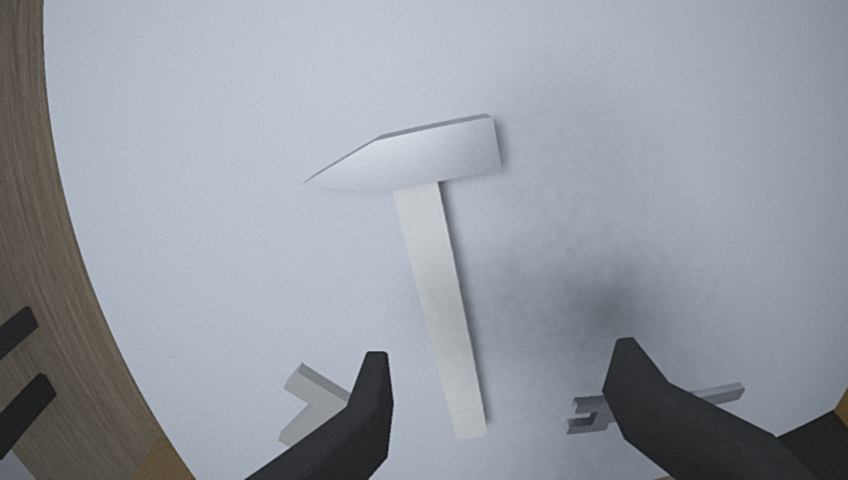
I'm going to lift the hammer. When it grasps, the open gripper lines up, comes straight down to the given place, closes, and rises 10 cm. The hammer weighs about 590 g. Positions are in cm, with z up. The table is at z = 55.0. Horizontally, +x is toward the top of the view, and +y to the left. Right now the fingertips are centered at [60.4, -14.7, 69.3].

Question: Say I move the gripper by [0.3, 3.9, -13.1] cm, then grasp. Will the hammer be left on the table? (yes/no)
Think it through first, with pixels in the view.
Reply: Open fingertips: [347, 220] and [460, 216]
Their height above the table: 1.2 cm
Way in: clear.
The fingers overlap it by 0.9 cm from their tips.
Width at the pads: 2.5 cm
Once gripped, the pads press on it head-on.
Weight: about 590 g
Center of mass: [420, 178], 2.4 cm horizontally from the middle of where it's gripped
The pads can hold that.
Answer: no

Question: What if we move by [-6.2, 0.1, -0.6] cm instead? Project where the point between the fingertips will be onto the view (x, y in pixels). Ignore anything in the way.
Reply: [479, 474]

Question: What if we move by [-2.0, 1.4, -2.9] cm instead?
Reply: [451, 366]

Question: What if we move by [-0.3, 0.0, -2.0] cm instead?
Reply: [496, 345]

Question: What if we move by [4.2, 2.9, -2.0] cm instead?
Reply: [406, 218]

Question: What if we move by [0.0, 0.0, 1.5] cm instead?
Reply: [512, 414]

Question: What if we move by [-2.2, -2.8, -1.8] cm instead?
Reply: [564, 385]

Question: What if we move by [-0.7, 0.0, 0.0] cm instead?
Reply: [501, 394]

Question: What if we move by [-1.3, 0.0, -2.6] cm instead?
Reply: [490, 355]
